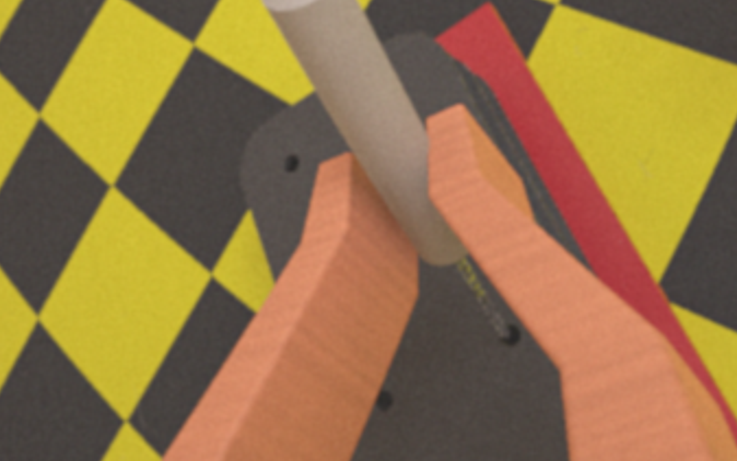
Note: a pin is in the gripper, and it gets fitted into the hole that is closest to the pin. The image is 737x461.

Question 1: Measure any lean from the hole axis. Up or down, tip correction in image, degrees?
Up 23°
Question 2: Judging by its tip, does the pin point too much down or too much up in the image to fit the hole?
down
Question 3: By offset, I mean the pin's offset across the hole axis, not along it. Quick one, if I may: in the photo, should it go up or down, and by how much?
Up, 1 mm
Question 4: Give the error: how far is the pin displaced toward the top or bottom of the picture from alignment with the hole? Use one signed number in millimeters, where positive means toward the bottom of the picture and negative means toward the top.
+1 mm
